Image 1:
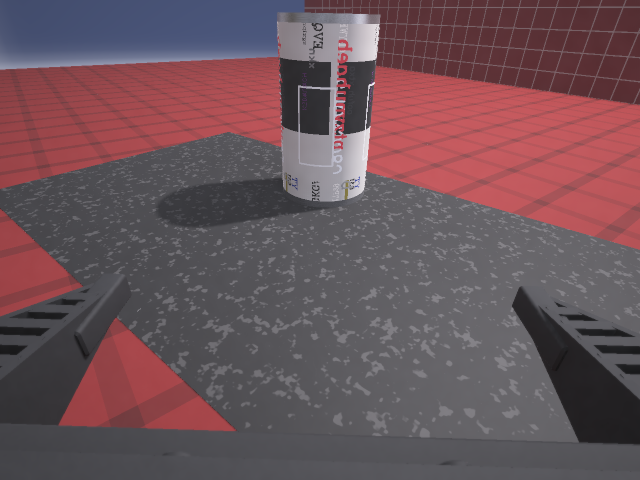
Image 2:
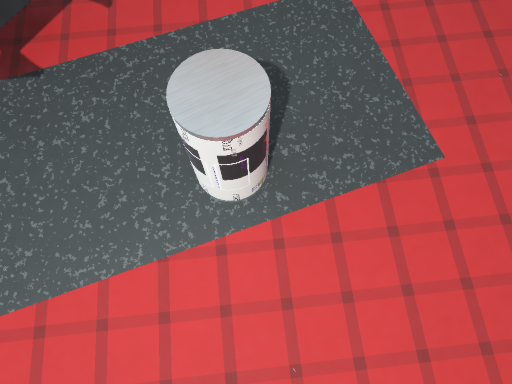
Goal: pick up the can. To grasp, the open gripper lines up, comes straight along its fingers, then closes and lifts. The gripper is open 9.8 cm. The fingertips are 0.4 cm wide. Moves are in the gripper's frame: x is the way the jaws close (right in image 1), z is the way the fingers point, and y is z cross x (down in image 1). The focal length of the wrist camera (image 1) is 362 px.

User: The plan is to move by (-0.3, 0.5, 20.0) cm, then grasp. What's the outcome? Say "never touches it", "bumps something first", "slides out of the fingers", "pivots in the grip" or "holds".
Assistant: holds
